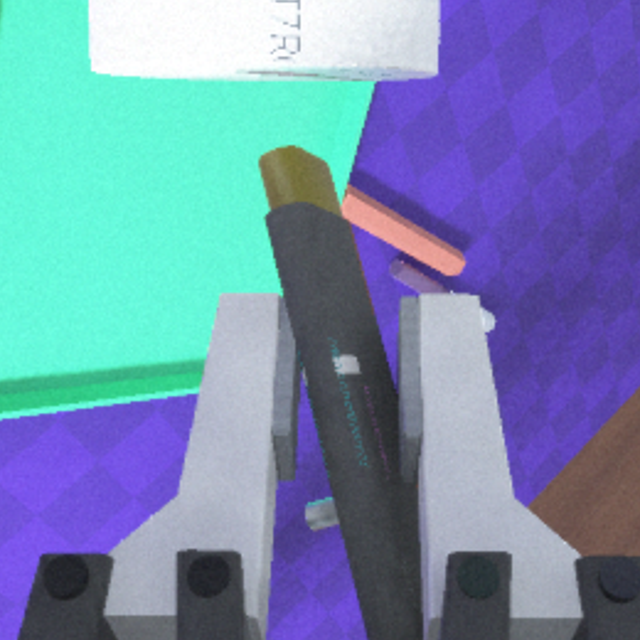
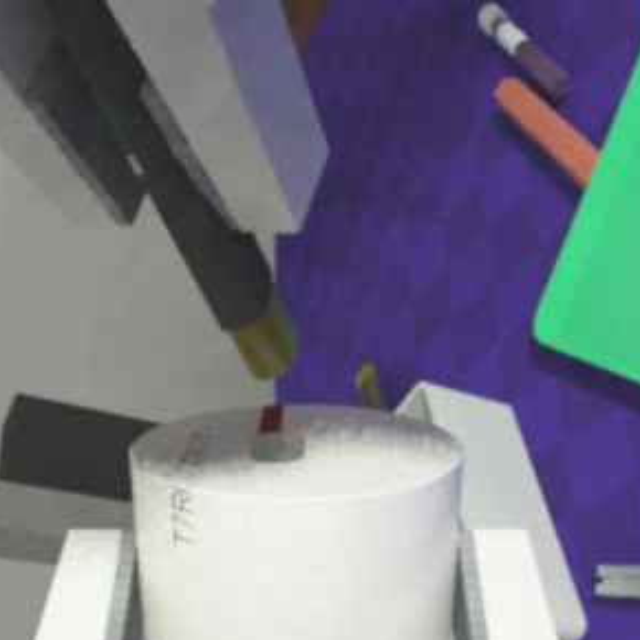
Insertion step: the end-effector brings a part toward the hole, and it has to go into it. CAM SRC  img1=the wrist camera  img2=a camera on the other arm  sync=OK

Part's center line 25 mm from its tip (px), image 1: [336, 328]
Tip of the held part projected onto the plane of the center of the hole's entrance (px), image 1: [293, 74]
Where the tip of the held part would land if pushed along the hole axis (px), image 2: [277, 439]
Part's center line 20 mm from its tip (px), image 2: [209, 225]
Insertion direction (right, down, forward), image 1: [0.01, -0.99, -0.15]
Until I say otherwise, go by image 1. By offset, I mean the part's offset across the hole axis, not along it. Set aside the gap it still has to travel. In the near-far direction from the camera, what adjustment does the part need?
Move it nearer the camera.
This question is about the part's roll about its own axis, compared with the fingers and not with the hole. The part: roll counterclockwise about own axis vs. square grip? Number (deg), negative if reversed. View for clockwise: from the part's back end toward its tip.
25
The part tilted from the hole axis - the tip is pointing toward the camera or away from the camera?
Away
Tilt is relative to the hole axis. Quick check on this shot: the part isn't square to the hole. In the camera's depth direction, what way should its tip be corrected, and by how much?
Toward the camera, 25°
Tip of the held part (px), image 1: [294, 162]
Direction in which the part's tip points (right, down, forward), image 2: [0.41, 0.73, 0.55]
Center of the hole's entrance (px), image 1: [278, 73]
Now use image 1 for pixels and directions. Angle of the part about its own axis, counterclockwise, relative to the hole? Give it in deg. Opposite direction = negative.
-4
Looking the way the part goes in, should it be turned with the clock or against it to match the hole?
Against it
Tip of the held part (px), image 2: [276, 355]
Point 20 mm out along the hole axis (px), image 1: [279, 218]
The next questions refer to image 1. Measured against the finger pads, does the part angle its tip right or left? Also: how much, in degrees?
15° left
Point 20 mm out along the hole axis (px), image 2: [275, 303]
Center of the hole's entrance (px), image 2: [277, 446]
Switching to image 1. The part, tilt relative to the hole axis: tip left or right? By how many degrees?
13° left
